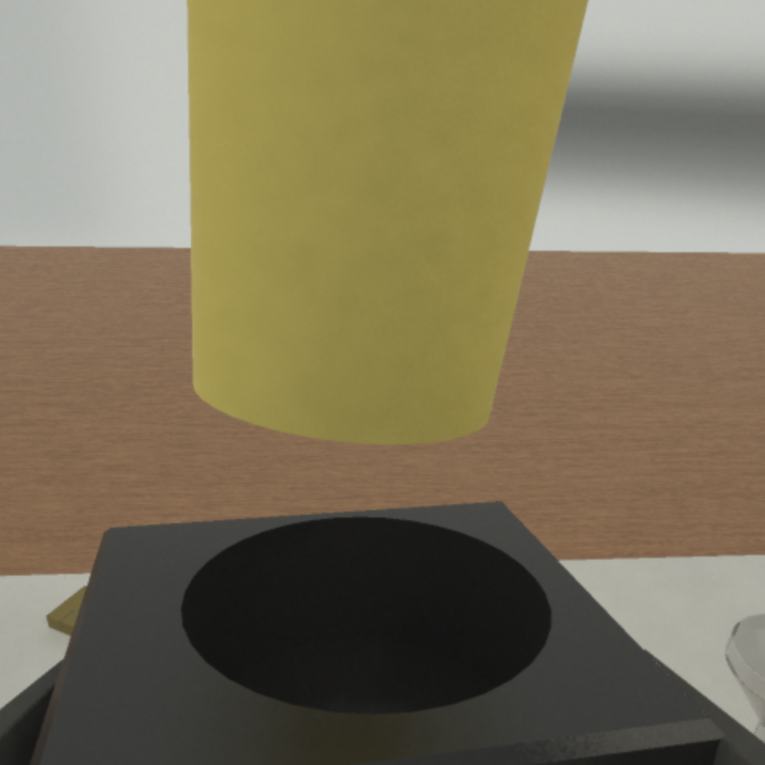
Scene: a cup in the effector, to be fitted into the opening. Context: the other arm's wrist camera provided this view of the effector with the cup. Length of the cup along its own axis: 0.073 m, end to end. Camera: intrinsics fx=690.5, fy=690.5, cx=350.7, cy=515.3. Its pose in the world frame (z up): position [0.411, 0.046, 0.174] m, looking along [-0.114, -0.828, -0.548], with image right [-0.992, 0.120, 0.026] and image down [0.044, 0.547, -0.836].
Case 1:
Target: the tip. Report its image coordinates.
[343, 391]
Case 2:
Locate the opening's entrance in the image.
[365, 592]
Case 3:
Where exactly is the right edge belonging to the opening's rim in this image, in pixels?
[545, 594]
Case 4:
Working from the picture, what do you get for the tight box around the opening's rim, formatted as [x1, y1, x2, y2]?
[182, 516, 551, 713]
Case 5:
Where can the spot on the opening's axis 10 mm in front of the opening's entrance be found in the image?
[366, 536]
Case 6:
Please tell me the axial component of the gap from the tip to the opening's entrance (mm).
30.3
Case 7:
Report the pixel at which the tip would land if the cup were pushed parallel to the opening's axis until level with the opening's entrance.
[342, 561]
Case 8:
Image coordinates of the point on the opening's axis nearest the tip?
[369, 410]
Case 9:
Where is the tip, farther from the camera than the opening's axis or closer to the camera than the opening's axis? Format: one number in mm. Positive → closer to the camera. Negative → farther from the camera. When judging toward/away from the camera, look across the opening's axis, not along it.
-10.3
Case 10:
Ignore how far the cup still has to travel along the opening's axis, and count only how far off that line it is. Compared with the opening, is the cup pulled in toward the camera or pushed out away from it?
Pushed out
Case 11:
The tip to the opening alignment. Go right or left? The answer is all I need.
Right
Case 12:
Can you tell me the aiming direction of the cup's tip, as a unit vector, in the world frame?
[0.10, 0.12, -0.99]
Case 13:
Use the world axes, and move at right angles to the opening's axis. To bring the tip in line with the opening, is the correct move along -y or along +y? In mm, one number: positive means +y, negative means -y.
10.6
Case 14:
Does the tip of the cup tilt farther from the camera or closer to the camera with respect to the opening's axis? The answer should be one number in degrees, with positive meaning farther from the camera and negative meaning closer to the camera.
1.1
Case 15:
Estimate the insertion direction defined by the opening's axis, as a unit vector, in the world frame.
[0.00, 0.15, -0.99]
